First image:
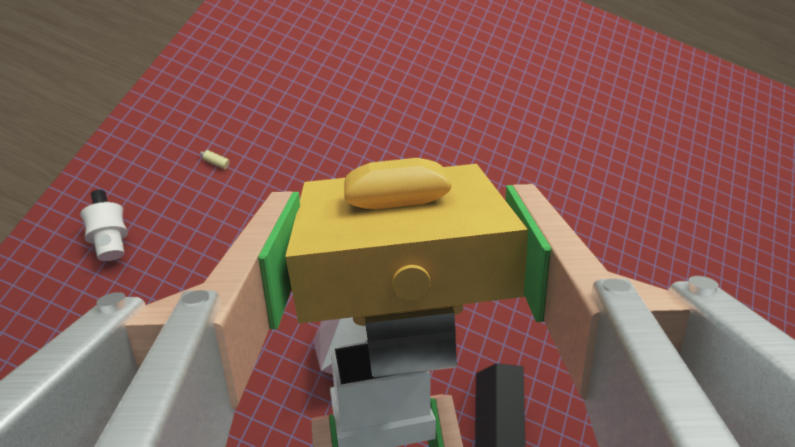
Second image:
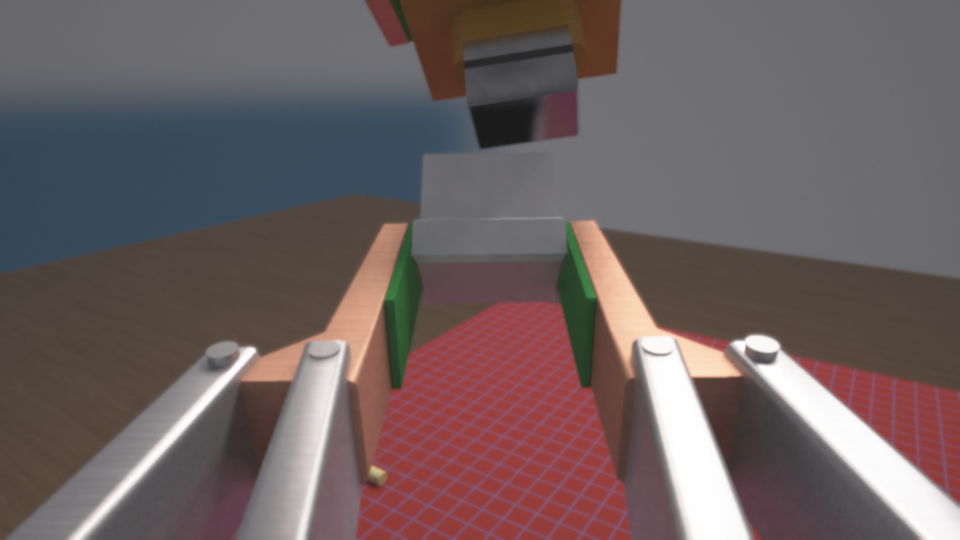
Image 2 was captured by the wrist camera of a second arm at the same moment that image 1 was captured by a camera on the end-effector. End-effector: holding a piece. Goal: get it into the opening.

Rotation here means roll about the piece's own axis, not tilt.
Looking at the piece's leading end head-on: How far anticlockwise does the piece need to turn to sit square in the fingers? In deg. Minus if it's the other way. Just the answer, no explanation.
5
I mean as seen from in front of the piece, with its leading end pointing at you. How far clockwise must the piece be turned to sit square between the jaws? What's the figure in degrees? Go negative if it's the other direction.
-5
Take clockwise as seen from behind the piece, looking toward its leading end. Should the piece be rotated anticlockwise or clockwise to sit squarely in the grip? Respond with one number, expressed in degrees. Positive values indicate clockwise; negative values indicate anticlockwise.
5
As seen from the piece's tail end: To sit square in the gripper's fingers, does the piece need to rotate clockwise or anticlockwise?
Clockwise
